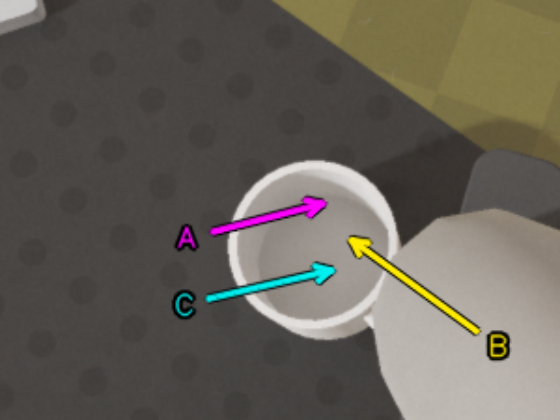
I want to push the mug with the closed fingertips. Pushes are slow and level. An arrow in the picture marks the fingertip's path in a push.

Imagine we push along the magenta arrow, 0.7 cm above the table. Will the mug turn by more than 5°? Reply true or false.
true
